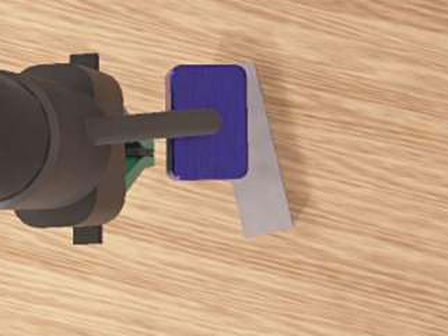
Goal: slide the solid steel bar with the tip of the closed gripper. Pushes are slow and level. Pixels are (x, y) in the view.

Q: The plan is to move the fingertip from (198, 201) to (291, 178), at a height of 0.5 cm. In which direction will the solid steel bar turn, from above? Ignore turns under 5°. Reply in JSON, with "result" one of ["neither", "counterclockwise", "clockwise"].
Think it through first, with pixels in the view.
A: In the view, it goes mostly right.
The center of mass is at (249, 149).
The push's line passes below the center of mass.
Pushing right, below the center of mass, turns it counterclockwise.
Answer: {"result": "counterclockwise"}
